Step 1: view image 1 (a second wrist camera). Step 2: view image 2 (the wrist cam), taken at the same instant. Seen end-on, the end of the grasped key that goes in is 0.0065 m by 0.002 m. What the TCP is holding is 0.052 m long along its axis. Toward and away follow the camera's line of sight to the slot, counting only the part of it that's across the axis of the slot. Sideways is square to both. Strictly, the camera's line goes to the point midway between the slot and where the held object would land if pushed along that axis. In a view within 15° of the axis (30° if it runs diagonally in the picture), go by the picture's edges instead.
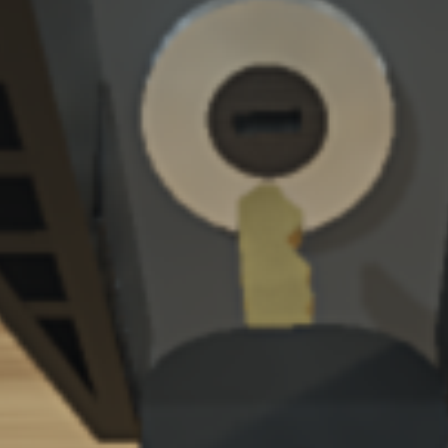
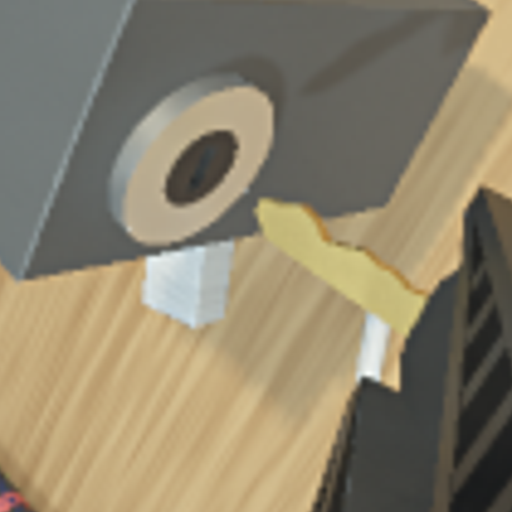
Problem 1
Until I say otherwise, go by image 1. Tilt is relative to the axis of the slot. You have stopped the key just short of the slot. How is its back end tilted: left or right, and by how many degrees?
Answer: Right, 4.3°

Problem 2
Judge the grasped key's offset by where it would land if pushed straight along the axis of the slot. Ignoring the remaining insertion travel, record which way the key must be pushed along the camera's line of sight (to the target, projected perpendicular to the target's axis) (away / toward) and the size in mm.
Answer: Toward, 3.9 mm

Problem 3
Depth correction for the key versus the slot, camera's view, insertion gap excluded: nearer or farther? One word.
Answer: nearer

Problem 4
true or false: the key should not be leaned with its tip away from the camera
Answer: false

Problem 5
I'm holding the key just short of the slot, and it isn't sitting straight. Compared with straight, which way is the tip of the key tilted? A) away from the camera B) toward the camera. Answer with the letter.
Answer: B
